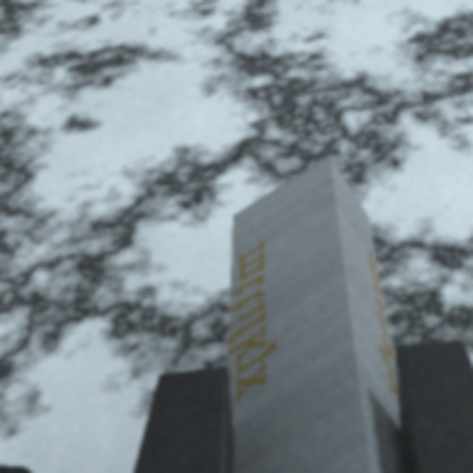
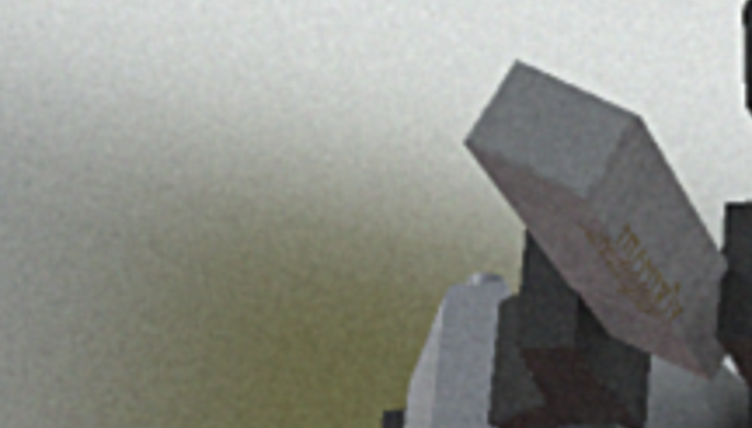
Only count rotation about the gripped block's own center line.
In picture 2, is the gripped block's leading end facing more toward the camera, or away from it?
toward

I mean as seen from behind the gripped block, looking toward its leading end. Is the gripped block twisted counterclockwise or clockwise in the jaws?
counterclockwise

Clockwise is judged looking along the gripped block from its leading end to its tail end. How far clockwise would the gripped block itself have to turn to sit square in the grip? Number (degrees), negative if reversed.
-27.2

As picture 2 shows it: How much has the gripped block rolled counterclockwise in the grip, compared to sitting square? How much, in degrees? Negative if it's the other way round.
-27.2
